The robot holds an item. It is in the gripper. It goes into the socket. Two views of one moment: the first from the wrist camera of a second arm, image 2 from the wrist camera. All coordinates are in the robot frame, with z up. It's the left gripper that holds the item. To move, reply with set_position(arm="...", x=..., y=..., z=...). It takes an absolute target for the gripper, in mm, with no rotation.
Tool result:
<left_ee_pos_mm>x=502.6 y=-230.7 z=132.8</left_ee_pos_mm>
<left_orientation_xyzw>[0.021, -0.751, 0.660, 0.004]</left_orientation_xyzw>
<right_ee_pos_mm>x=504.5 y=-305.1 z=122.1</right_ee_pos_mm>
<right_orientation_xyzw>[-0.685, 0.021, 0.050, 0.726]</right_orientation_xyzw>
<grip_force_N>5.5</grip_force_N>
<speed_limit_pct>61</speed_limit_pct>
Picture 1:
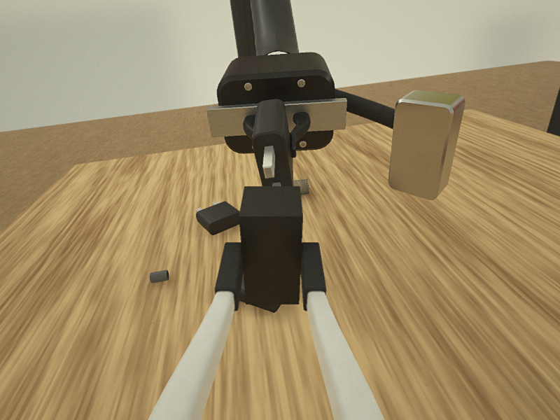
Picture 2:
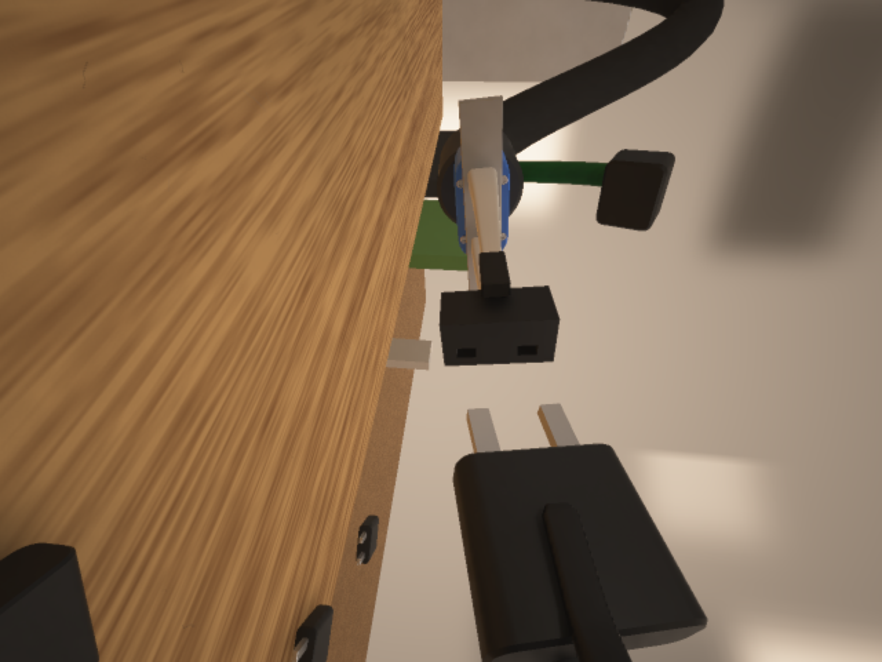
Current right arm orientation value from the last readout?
[-0.685, 0.021, 0.050, 0.726]
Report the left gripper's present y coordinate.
-230.7
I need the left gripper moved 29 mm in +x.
set_position(arm="left", x=531.6, y=-230.7, z=132.8)
